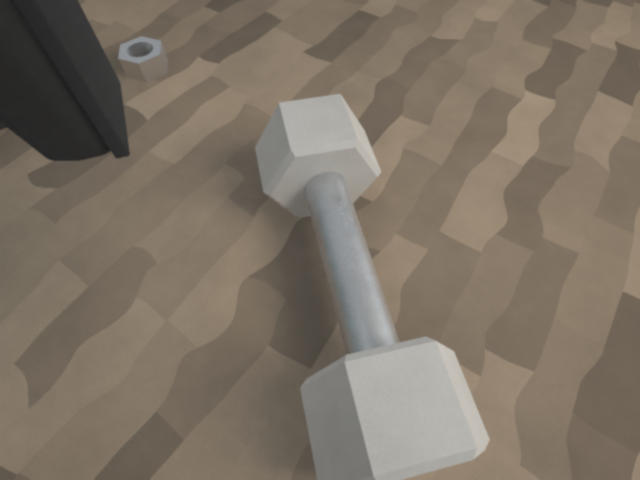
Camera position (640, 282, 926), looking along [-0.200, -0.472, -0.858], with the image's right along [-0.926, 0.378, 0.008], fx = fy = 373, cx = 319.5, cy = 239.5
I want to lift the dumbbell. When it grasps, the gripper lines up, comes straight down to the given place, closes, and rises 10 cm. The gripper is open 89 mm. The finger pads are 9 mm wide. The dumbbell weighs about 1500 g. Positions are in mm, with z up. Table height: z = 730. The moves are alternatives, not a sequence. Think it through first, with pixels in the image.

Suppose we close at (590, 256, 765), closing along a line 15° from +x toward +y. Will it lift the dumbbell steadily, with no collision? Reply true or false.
Open fingertips: (321, 416) and (472, 289)
Their height above the table: 35 mm
Way in: a finger hits the dumbbell at (327, 424).
Answer: false

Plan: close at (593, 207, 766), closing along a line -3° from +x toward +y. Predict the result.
Open fingertips: (259, 283) and (428, 230)
Their height above the table: 36 mm
Way in: clear.
The fingers overlap it by 6 mm from their tips.
They meet a corner or a slope.
That's too steep for friction to hold.
Answer: It slips out of the fingers as they lift.
